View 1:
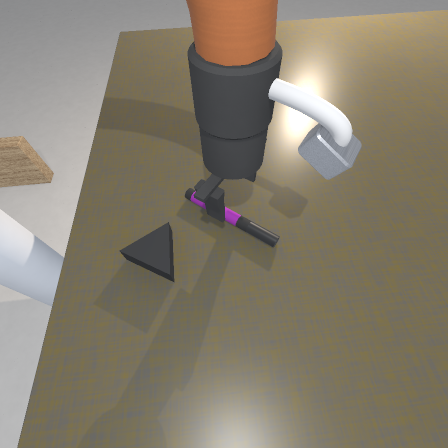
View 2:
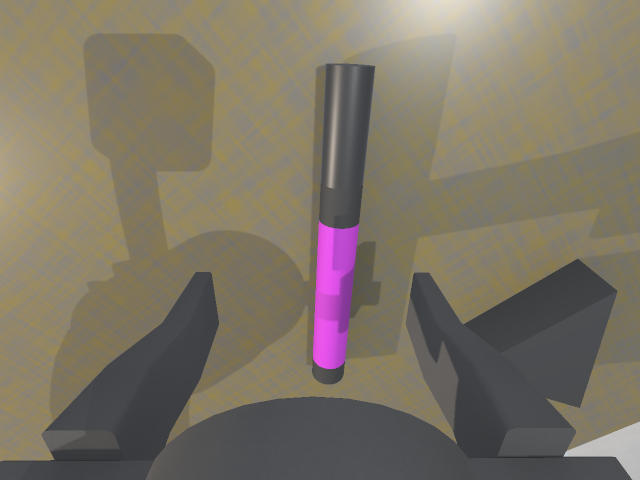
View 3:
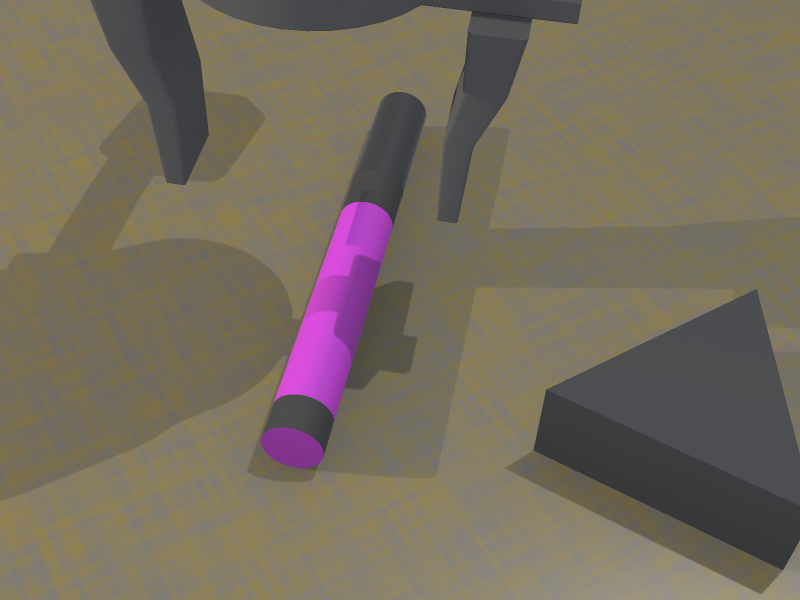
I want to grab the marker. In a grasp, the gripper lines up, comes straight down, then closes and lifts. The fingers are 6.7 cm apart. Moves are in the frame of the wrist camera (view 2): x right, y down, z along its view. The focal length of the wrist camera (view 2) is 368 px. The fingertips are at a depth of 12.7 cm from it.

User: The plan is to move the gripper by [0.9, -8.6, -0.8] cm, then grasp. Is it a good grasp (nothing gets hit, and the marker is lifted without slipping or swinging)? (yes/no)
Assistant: yes

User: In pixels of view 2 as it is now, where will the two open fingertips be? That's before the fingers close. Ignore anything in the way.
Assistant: [235, 35] and [442, 38]
